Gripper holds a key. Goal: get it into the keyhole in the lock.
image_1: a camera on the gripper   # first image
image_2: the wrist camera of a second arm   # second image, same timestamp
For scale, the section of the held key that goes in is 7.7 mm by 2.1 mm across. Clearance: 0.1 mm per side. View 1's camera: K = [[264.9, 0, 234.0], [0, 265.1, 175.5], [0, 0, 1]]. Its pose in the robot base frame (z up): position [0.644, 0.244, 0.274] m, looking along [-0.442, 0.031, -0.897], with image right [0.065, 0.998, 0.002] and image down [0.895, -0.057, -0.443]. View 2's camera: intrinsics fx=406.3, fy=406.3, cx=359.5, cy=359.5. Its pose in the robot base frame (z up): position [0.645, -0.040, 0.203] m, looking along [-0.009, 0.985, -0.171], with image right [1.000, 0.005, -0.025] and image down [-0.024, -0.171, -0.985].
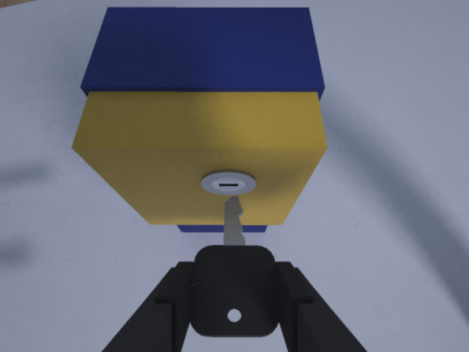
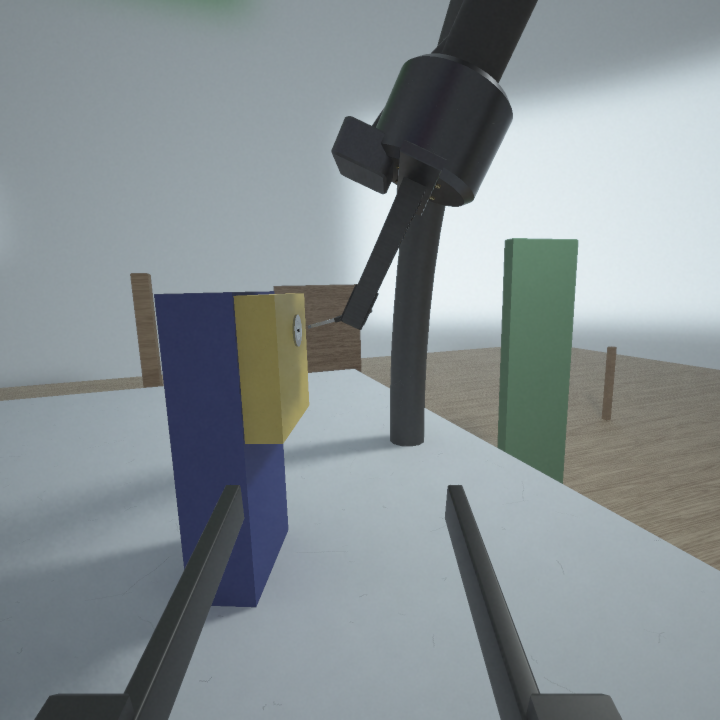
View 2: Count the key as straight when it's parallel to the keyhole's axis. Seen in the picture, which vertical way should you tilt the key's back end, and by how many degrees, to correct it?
Down, 14°

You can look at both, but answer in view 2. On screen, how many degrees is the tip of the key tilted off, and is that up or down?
14°, down

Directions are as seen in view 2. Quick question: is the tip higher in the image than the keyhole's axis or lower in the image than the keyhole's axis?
higher

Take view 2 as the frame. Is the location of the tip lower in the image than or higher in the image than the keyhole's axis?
higher

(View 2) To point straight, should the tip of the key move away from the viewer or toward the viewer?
toward

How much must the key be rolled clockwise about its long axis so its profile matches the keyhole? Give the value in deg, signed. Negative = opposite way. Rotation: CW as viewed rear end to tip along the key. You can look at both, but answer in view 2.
0

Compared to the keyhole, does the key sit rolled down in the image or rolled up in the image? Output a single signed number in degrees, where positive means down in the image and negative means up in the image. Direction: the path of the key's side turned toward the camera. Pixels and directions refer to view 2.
0

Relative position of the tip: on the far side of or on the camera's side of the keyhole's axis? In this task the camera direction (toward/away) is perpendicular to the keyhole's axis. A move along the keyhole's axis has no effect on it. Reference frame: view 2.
far side

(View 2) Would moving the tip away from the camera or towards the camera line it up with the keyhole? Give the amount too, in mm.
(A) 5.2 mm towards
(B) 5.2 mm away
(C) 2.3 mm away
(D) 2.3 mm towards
D
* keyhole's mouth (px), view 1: (228, 184)
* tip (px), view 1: (234, 197)
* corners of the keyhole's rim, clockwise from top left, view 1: (218, 183), (238, 183), (238, 186), (219, 186)
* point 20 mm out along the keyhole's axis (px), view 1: (228, 233)
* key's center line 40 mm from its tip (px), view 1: (234, 310)
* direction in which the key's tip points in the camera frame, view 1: [0.00, -0.76, 0.64]
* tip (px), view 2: (308, 327)
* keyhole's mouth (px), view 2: (298, 330)
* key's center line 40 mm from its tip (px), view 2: (362, 312)
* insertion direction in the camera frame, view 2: [-1.00, 0.01, 0.07]
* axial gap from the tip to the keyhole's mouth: 6.5 mm
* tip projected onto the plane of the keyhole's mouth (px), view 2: (299, 327)
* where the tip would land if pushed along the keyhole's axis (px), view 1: (234, 182)

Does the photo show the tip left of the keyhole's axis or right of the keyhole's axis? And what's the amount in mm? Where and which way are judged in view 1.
right, 2.5 mm

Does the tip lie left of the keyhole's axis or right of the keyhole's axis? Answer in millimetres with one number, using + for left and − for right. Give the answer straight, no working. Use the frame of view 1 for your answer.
-2.5
